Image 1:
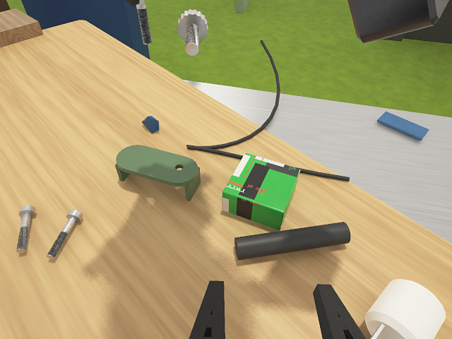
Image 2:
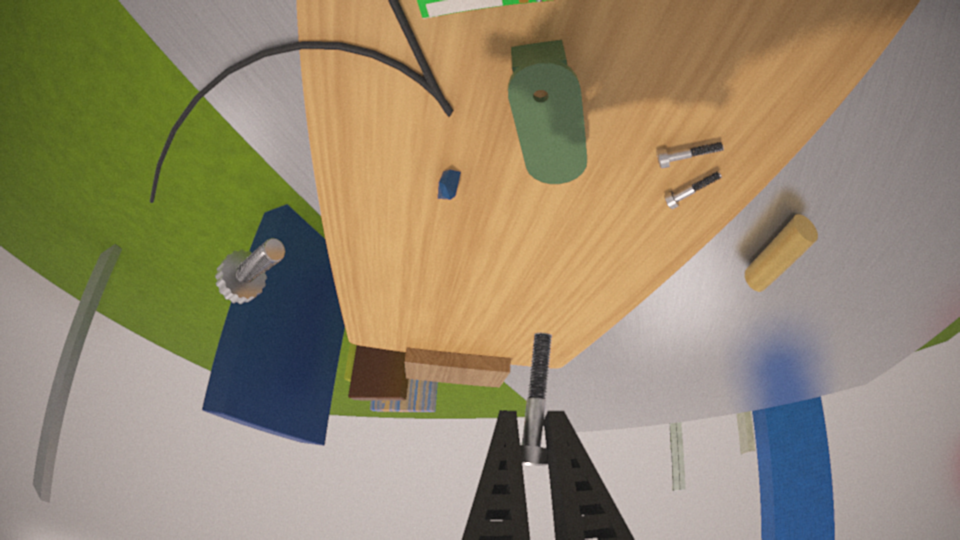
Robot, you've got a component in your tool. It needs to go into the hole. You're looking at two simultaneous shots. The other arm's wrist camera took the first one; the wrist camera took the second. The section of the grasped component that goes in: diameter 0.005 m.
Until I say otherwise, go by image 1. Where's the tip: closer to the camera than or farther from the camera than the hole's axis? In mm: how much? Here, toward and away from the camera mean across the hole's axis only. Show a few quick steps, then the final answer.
Image 1: tip at (147, 43), hole at (179, 167)
Image 2: tip at (543, 334), hole at (540, 96)
Let g be the gap along the axis, d the offset away from image 1's camera, and s the offset to the right in image 1
s ≈ -7.6 mm
In image 1 it looks 68.7 mm out along the axis: 0.71 g + 0.7 d + 0.02 s = 68.7
In image 2 it looks -3.5 mm across the axis (right is positive): -0.8 d - 0.59 s = -3.5
Solving: g = 87.1 mm, d = 10.0 mm
Answer: Farther, 10.0 mm

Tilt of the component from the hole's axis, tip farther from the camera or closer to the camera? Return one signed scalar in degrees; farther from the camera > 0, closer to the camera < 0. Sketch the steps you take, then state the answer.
Tip at (147, 43)
10 mm back along its center line: (144, 23)
If it were straight, that would be at (144, 24)
The difference has a component of 1.1 px farther from the camera
At about 0.75 px/mm, that's 1.1 / 0.75 = 1.5 mm
Its tail end leans asin(1.5 / 10) = 9° that way, so its tip points closer to the camera
Answer: -9
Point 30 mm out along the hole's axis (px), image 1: (174, 134)
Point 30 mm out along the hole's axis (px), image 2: (545, 149)
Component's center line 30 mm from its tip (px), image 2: (530, 449)
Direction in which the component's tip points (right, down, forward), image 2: [0.14, -0.91, 0.40]
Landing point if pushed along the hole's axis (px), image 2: (534, 122)
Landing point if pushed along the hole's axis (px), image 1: (167, 159)
